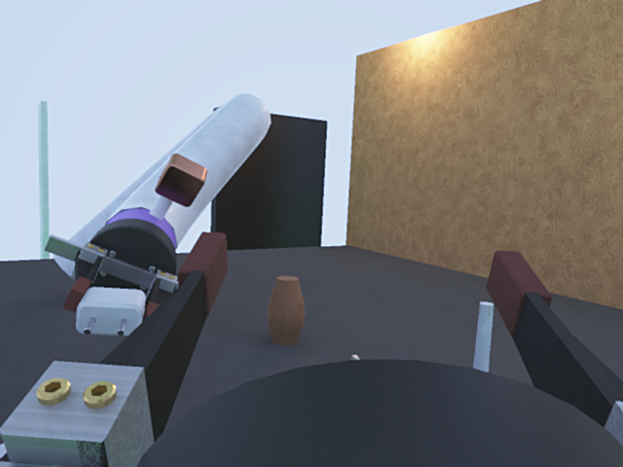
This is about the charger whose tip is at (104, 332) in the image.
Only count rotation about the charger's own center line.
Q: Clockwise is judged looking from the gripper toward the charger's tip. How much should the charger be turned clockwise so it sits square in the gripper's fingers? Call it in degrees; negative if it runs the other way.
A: -18.3
